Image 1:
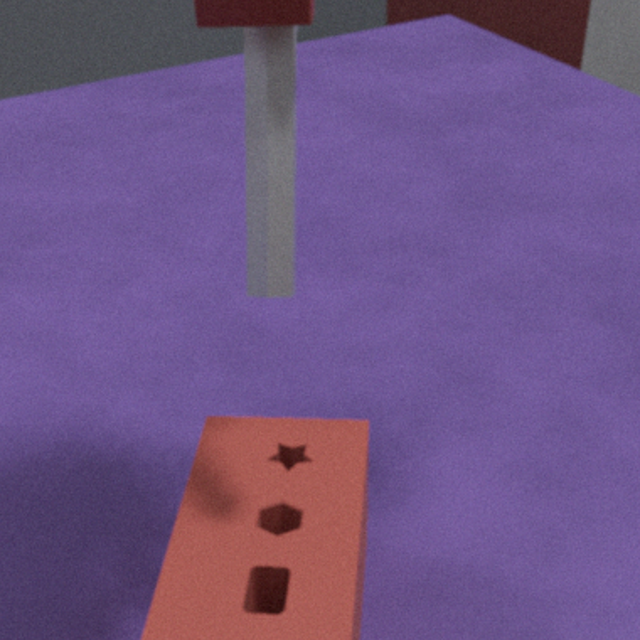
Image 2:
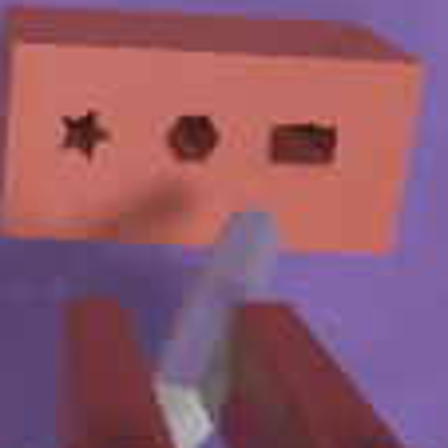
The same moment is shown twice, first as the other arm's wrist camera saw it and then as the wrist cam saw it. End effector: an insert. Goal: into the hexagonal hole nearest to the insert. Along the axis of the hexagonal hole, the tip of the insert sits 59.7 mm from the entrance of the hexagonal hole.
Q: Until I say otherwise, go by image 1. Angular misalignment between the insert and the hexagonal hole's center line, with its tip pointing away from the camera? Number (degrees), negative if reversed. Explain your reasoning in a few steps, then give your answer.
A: If it were straight, the insert would be seen about 62° from end-on
It's seen about 84° from end-on
Its back end leans 84 - 62 = 22° farther from the camera, so its tip points closer to the camera
=> -22
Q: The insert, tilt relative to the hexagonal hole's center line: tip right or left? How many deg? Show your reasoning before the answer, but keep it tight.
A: Tip at [271, 295]
30 mm back along its center line: [271, 138]
If it were straight, that would be at [262, 149]
The difference has a component of 9.7 px right
At about 5.2 px/mm, that's 9.7 / 5.2 = 1.9 mm
Its back end leans asin(1.9 / 30) = 4° that way, so its tip points left
=> 4° left
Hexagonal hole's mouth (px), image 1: [279, 517]
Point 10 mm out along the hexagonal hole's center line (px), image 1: [277, 486]
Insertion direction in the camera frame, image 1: [0.04, 0.73, 0.68]
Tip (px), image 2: [252, 233]
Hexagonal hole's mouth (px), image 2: [193, 139]
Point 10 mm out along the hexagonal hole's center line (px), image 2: [202, 153]
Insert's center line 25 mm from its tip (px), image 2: [229, 284]
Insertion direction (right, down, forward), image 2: [0.00, -0.30, 0.95]
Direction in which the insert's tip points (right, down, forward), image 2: [0.39, -0.26, 0.88]
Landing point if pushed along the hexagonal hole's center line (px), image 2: [183, 134]
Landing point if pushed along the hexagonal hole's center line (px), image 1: [284, 511]
